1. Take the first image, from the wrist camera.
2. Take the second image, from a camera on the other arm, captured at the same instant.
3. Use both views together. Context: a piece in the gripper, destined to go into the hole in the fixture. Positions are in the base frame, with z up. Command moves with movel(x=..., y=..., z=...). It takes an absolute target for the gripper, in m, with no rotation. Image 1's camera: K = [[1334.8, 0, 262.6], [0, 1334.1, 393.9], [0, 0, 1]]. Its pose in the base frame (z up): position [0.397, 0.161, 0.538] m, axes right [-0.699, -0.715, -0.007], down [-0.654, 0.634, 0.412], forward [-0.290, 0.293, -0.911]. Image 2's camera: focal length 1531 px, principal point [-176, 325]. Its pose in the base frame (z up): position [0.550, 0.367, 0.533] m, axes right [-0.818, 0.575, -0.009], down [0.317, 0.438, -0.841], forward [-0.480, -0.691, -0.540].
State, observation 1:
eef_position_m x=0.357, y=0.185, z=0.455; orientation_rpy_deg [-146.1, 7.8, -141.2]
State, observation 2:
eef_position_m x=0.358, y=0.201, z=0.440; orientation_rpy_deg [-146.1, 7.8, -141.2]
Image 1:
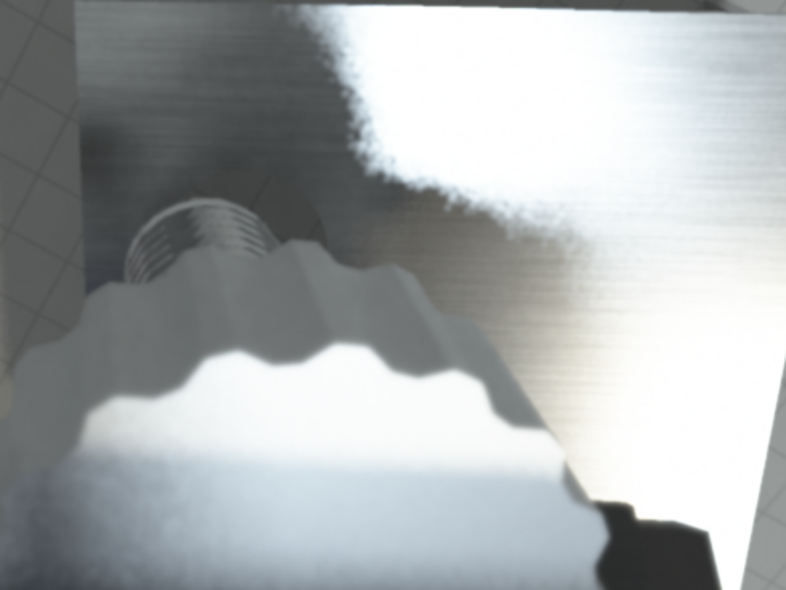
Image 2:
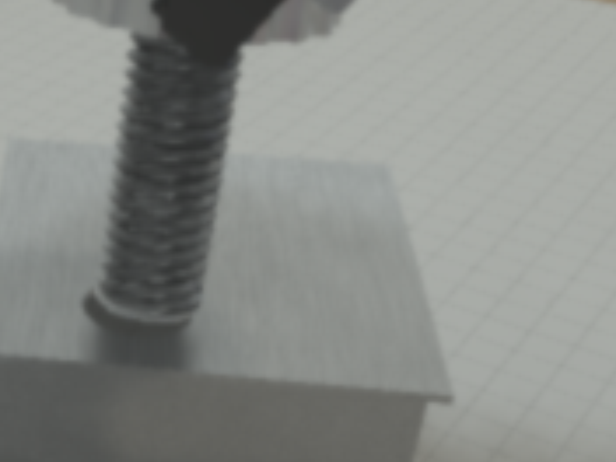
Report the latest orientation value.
[-146.1, 7.8, -141.2]

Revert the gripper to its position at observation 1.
movel(x=0.357, y=0.185, z=0.455)
